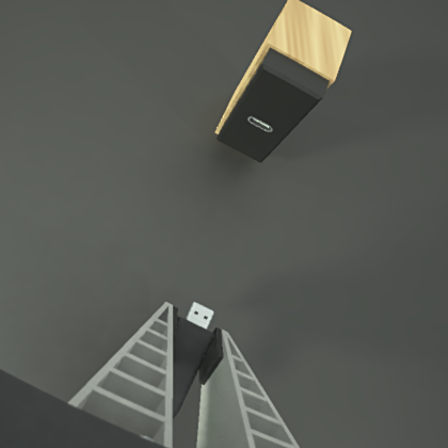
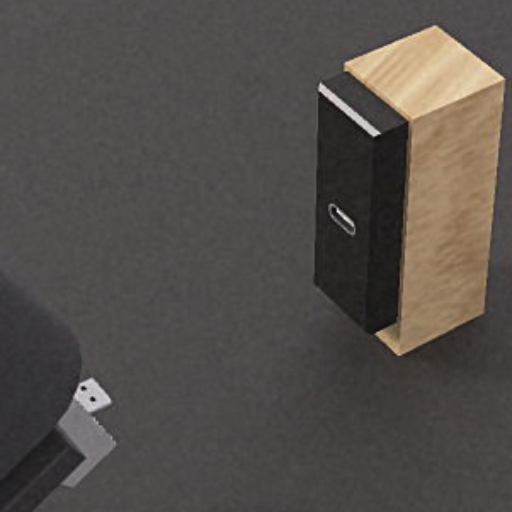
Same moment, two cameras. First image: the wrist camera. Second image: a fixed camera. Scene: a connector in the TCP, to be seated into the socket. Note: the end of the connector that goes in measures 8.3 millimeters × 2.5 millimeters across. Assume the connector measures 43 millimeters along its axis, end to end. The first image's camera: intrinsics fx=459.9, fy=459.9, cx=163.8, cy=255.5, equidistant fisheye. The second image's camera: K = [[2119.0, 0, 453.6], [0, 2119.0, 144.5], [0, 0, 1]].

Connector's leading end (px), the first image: (204, 306)
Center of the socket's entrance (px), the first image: (260, 124)
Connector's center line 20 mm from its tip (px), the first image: (179, 359)
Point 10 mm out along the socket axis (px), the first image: (250, 145)
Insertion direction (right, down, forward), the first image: [0.43, -0.88, 0.21]
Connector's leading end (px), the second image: (102, 391)
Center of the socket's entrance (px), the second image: (342, 219)
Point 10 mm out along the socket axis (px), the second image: (306, 235)
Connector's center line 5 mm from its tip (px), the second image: (81, 401)
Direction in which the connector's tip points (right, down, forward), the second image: [0.78, -0.35, 0.52]
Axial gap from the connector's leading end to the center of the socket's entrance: 6.97 cm
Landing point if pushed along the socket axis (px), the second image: (366, 265)
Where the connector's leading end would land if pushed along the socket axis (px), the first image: (275, 143)
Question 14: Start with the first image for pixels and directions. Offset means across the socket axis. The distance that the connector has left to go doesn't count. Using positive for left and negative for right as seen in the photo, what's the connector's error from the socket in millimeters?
-8.4 mm
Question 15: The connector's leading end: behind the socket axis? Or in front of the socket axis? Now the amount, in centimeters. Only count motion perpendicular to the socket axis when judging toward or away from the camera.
Behind, 0.83 cm
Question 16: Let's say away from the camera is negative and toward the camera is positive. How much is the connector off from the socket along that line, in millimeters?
-8.3 mm
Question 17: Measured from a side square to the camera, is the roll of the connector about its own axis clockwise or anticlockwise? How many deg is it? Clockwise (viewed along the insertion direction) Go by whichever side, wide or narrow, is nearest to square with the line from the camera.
Clockwise, 13°
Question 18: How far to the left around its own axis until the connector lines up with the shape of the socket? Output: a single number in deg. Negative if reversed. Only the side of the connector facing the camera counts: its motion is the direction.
3
